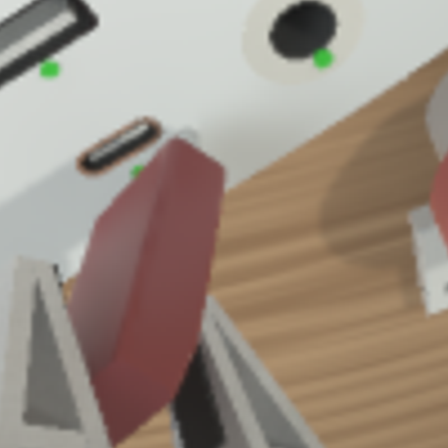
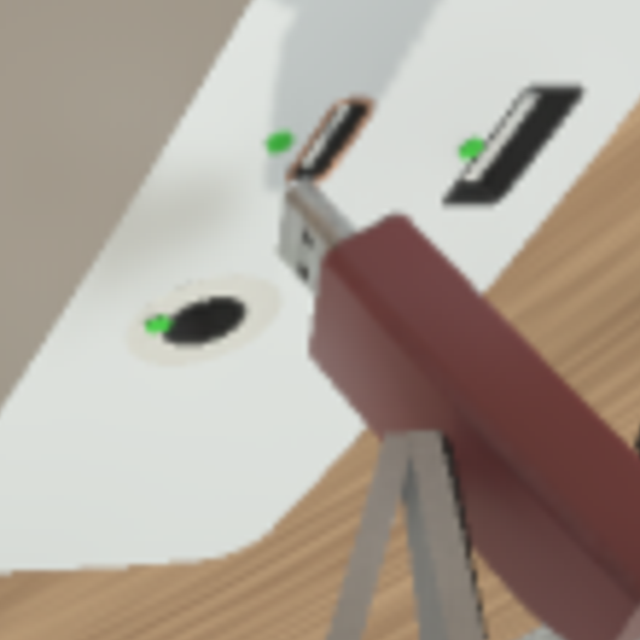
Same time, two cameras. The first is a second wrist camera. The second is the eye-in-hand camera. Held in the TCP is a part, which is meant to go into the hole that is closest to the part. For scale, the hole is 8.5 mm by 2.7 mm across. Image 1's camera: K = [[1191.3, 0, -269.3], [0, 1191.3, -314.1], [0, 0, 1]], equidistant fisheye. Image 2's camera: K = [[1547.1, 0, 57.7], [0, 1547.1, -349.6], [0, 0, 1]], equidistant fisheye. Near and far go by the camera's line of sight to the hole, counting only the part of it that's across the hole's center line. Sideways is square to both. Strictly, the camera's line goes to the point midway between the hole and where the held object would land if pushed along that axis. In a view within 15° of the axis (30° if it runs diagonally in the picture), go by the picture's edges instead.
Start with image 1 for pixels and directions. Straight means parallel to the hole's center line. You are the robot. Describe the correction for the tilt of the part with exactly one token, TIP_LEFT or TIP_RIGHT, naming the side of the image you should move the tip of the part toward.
TIP_LEFT
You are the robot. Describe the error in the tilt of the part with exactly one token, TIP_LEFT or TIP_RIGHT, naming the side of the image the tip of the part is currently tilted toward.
TIP_RIGHT
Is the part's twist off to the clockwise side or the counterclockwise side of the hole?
counterclockwise
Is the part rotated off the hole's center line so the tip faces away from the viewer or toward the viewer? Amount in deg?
10 degrees away
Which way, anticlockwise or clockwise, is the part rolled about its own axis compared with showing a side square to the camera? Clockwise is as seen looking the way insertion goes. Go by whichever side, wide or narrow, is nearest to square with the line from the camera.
Clockwise
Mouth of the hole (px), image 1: (119, 147)
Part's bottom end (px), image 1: (169, 157)
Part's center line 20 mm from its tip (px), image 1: (140, 278)
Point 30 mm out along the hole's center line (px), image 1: (151, 370)
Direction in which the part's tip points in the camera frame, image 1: [0.43, -0.16, 0.89]
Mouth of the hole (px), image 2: (330, 142)
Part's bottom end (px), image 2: (292, 215)
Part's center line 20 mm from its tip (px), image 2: (474, 419)
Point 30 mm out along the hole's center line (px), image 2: (496, 515)
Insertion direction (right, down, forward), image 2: [-0.22, -0.53, 0.82]
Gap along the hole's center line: 3.1 mm
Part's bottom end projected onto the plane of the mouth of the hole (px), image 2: (278, 181)
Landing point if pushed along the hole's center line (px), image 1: (165, 138)
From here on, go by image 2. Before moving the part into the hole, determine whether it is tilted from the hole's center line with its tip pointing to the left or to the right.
Left
